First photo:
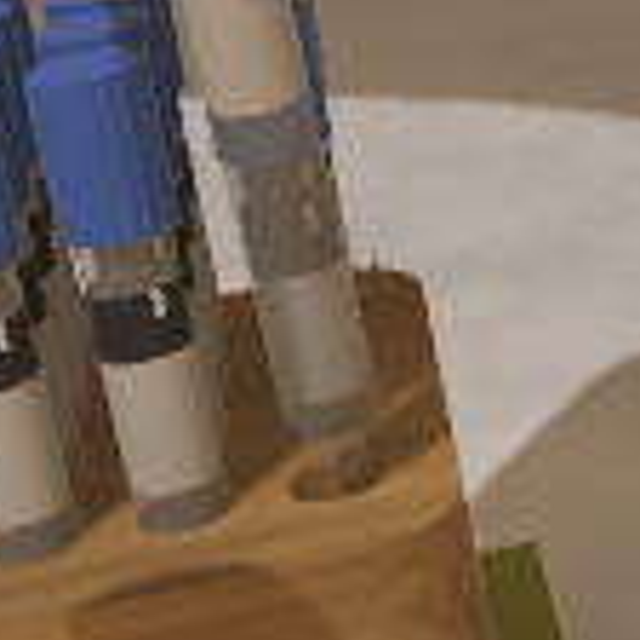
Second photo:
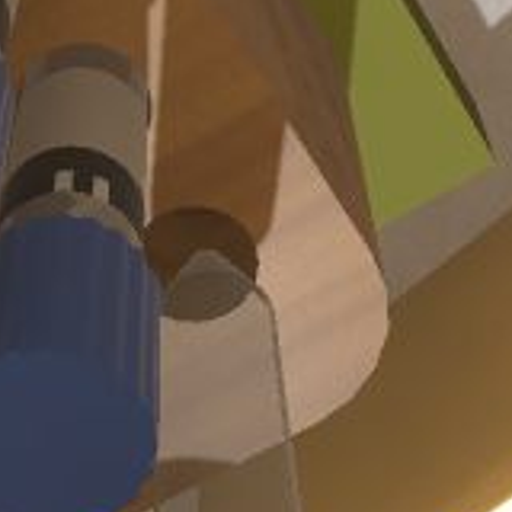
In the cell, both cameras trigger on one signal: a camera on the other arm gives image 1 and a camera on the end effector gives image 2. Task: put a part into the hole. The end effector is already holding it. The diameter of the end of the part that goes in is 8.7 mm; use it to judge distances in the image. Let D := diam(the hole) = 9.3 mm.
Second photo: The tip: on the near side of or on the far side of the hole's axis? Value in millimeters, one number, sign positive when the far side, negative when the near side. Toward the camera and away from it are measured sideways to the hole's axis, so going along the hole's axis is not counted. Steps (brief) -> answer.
The second photo: tip at (206, 261), hole at (193, 265)
The first photo: tip at (347, 475), hole at (337, 479)
Let g be the gap along the axis, d the offset away from the second photo's camera, and s the offset to the right in the second photo
s ≈ 0.9 mm
In the second photo it looks -0.2 mm out along the axis: 0.46 g + 0.89 d - 0.01 s = -0.2
In the first photo it looks 0.2 mm out along the axis: 0.92 g - 0.32 d - 0.21 s = 0.2
Solving: g = 0.3 mm, d = -0.4 mm
Final answer: -0.4
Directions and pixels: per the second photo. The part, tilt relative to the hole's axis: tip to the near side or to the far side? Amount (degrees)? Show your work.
If it were straight, the part would be seen about 27° from end-on
It's seen about 33° from end-on
Its rear end leans 33 - 27 = 6° to the far side, so its tip points to the near side
Final answer: 6 degrees to the near side
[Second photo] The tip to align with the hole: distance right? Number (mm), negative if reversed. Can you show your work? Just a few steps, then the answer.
Tip at (206, 261), hole at (193, 265)
Gap along the axis ≈ 0.3 mm
Pushed straight in, it lands at (206, 260)
Its miss has a component of 13.0 px right
Scale that way ≈ 13.96 px/mm
Offset = 13.0 / 13.96 = 0.9 mm
Final answer: -0.9
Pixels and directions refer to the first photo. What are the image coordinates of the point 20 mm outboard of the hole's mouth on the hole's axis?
(293, 271)
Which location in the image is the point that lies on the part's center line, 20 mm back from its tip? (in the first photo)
(299, 276)
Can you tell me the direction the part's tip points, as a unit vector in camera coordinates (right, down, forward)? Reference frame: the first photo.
[0.11, 0.84, 0.53]
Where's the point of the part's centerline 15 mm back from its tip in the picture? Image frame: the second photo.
(216, 387)
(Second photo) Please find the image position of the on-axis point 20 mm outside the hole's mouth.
(196, 413)
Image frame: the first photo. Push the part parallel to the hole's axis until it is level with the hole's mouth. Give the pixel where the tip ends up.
(348, 477)
